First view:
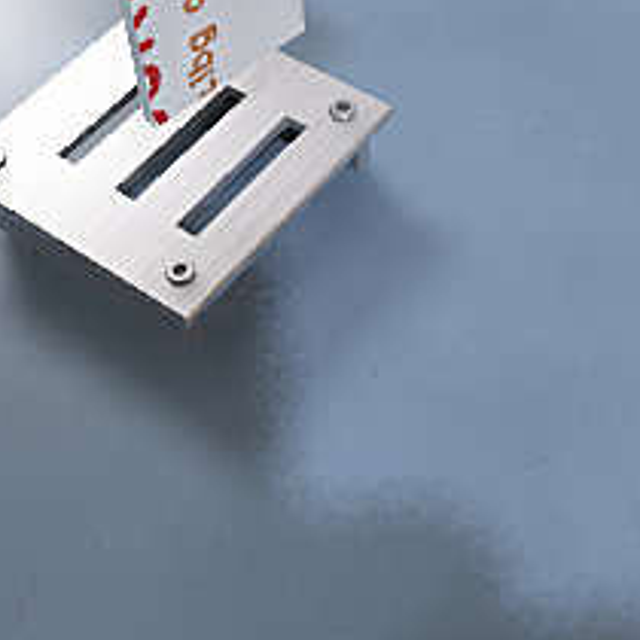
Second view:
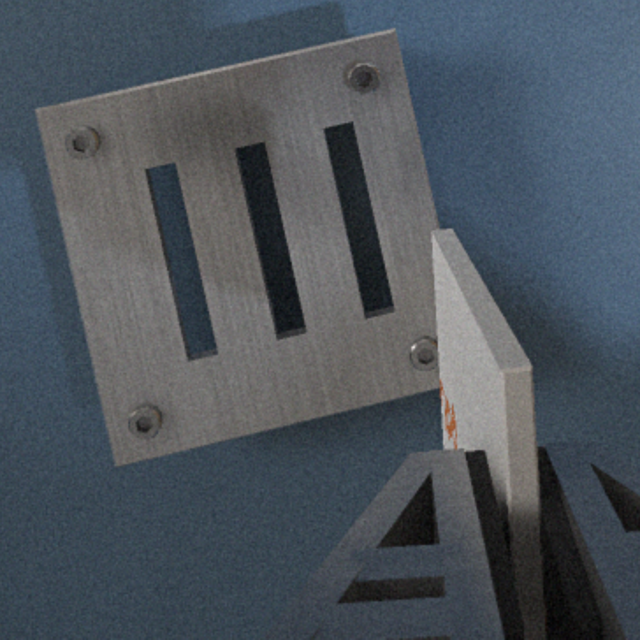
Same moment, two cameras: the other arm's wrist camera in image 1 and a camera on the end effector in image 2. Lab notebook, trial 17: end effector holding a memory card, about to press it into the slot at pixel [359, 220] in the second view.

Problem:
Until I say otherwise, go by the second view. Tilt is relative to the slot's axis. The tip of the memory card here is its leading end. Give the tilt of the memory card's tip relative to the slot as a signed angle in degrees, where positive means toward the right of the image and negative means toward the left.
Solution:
-3°
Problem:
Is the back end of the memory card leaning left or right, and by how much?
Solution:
Right, 3°
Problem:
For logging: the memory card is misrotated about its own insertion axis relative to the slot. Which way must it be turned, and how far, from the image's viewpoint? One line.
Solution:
counterclockwise 9 degrees
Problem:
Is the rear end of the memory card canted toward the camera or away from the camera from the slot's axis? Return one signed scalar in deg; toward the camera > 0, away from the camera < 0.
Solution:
1
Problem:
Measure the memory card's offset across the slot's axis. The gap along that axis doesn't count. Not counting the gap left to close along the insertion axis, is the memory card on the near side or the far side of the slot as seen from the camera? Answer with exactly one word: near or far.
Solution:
far
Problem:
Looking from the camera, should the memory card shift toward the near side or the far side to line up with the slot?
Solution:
Near side
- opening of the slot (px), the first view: (242, 174)
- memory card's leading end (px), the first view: (227, 74)
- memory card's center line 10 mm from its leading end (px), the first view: (219, 12)
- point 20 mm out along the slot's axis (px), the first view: (224, 75)
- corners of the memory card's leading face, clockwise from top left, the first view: (144, 120), (293, 23), (304, 31), (155, 129)
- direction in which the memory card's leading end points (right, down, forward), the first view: [-0.01, 0.56, 0.83]
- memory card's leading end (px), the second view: (448, 350)
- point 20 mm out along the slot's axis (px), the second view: (361, 273)
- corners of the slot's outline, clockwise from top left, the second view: (322, 128), (352, 121), (395, 311), (365, 319)
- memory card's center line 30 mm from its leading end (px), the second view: (520, 541)
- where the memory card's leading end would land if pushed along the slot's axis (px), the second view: (423, 253)
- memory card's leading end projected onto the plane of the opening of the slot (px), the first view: (255, 223)
